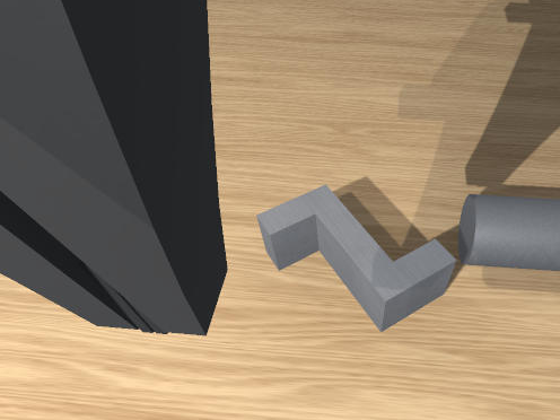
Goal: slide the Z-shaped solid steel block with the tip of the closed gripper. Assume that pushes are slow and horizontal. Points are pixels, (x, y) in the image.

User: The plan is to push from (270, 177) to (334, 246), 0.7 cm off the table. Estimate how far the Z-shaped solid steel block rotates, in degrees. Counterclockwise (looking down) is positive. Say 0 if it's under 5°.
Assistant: 0
